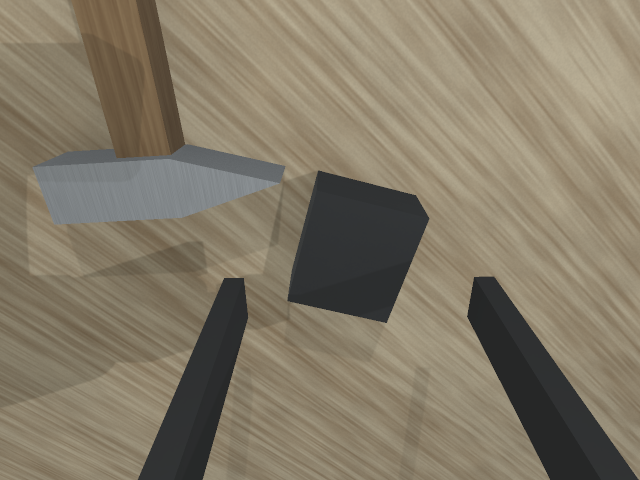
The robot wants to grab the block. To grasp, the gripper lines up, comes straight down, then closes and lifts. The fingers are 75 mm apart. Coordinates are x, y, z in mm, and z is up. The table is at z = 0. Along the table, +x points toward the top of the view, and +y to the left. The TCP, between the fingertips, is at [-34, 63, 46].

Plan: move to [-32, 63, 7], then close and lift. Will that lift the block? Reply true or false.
true

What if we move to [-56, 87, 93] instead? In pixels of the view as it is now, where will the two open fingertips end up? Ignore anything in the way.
[125, 469] and [418, 470]
